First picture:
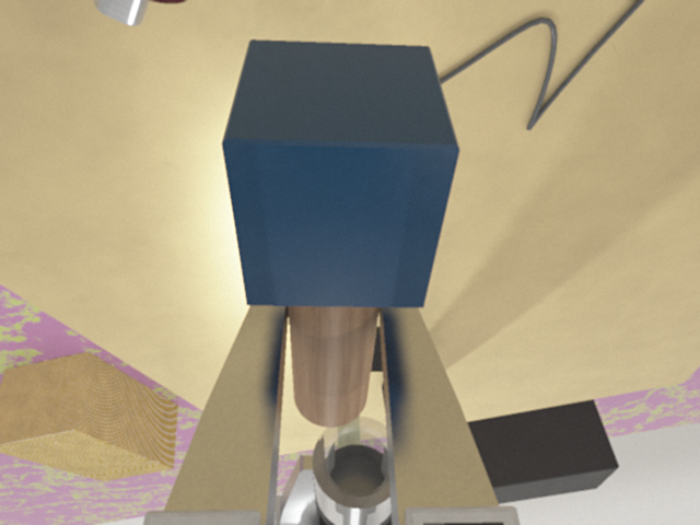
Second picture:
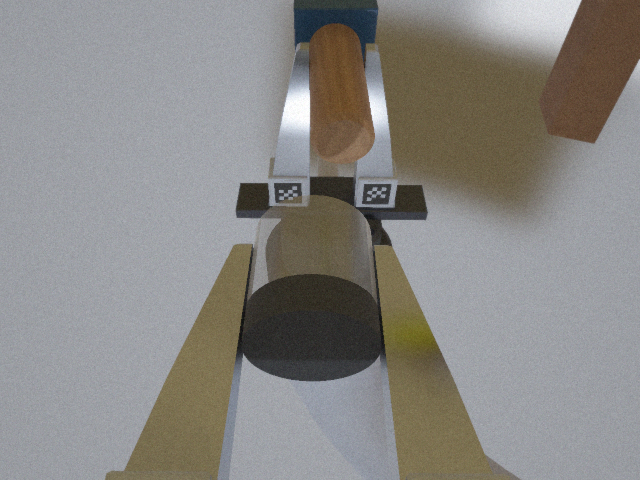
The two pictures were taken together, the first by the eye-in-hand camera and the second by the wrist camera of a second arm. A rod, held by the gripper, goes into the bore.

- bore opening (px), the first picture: [358, 459]
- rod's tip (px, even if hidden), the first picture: [330, 396]
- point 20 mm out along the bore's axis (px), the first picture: [360, 434]
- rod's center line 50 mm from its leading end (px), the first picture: [334, 274]
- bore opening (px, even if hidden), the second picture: [313, 237]
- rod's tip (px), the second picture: [343, 142]
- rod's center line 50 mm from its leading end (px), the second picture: [335, 59]
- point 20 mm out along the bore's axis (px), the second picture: [314, 187]
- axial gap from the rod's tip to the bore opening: 37.5 mm
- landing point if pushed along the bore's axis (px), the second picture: [347, 229]
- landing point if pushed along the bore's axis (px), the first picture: [331, 449]
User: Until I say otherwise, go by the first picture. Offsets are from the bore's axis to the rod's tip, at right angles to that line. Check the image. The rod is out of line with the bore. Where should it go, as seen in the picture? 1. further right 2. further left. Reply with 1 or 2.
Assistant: 1
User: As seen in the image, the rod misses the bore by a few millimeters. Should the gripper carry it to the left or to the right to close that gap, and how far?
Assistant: To the right, 8.9 mm
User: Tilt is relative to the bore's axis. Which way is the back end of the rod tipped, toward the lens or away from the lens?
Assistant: Away from the lens
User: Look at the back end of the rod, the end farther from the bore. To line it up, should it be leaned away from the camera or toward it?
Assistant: Toward it
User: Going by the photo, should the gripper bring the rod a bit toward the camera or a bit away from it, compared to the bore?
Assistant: A bit toward the camera, 3.2 mm.
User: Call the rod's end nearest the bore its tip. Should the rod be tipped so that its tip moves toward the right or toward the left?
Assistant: Its tip should move toward the right.
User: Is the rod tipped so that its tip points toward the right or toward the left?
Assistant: Its tip points toward the left.
